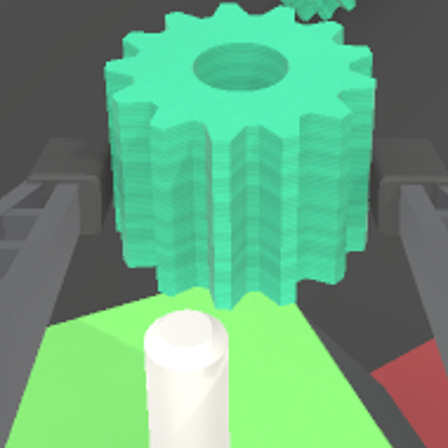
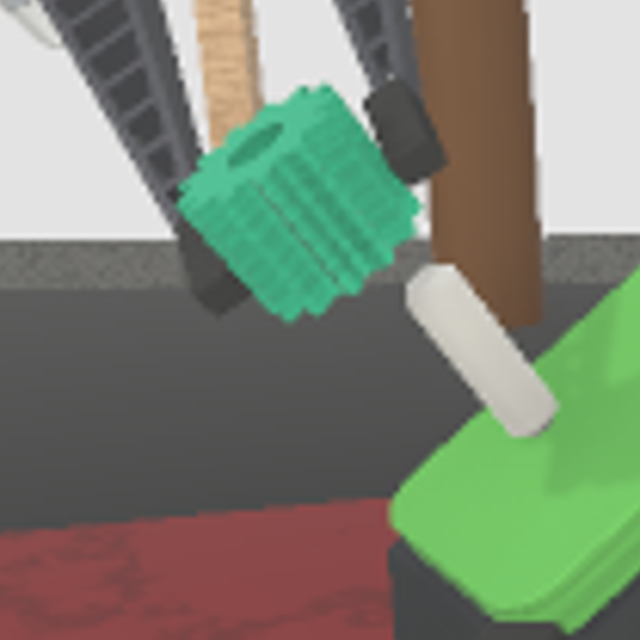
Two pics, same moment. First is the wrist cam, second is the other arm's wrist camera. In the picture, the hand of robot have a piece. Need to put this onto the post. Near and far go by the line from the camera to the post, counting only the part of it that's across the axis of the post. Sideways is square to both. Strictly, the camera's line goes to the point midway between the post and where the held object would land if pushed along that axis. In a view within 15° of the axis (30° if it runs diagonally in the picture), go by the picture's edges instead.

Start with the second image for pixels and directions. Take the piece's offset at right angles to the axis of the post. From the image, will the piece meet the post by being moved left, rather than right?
No

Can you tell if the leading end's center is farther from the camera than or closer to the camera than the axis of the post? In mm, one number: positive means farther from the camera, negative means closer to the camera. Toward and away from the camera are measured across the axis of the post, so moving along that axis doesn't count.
-4

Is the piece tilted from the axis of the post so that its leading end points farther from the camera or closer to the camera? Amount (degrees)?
2° farther

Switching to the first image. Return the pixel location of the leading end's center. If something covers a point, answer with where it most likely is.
[242, 226]

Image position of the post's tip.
[185, 328]

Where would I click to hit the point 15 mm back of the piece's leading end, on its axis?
[241, 125]

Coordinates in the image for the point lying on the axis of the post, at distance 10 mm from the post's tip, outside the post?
[183, 268]

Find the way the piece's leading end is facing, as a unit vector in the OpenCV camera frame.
[0.00, 0.84, 0.54]

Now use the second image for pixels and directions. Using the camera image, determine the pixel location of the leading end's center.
[345, 256]

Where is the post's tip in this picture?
[423, 276]

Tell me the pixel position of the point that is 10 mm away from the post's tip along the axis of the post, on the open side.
[387, 231]

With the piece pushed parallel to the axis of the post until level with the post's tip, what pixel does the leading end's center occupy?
[390, 311]

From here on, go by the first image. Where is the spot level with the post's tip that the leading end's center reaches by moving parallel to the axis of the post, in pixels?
[242, 298]

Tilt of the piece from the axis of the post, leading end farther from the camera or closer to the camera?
closer

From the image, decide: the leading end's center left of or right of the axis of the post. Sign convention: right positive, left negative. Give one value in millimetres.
7

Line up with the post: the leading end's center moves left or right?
left
